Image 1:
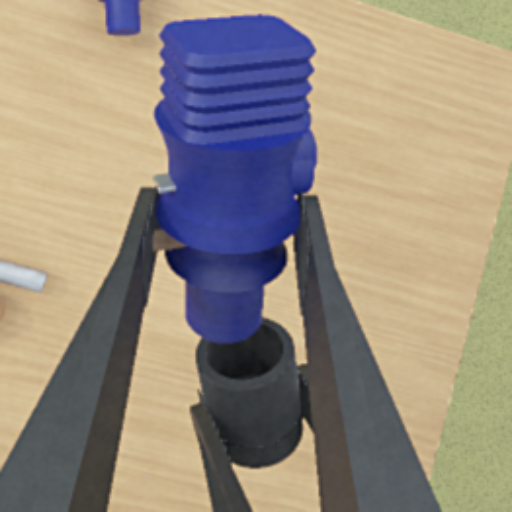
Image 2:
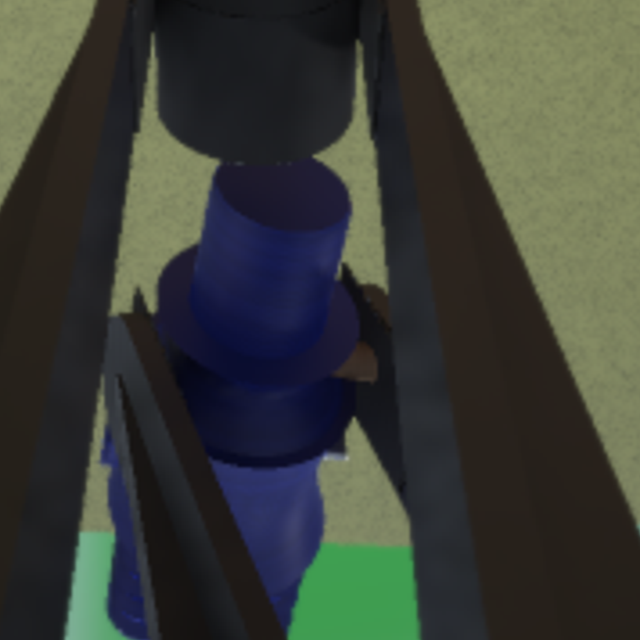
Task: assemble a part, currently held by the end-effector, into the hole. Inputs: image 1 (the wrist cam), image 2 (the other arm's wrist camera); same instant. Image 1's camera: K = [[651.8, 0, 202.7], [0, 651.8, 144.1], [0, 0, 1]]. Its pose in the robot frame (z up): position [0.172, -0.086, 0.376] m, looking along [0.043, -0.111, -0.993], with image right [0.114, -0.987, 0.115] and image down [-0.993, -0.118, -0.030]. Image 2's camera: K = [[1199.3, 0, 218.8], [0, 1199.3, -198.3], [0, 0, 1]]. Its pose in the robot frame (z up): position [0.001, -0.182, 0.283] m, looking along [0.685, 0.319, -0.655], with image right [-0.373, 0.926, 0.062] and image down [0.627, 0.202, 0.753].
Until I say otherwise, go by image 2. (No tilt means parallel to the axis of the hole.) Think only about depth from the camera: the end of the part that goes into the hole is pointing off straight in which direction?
Away from the camera

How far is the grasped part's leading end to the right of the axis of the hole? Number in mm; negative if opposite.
+4

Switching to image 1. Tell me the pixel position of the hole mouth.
(244, 349)

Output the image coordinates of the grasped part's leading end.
(223, 315)

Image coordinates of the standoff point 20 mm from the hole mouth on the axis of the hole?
(234, 287)

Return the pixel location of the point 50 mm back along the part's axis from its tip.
(231, 132)

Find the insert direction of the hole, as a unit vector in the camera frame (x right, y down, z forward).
[0.15, 0.88, 0.45]

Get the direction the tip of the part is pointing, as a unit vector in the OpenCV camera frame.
[-0.02, 0.88, 0.47]

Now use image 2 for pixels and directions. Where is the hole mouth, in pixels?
(255, 103)

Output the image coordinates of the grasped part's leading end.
(283, 187)

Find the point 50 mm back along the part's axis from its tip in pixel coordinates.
(221, 475)

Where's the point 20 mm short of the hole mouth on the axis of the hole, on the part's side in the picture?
(252, 227)

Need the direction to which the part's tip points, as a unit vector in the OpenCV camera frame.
[0.16, -0.94, -0.31]

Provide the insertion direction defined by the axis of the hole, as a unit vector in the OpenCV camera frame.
[0.01, -0.93, -0.37]

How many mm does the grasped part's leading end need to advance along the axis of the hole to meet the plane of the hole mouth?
13 mm

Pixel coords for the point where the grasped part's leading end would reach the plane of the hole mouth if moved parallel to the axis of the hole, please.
(285, 105)

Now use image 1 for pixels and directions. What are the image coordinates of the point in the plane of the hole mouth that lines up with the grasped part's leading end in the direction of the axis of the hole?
(230, 355)

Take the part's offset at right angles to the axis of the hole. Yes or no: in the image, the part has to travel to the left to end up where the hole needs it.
No

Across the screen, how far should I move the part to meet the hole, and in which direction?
4 mm to the right
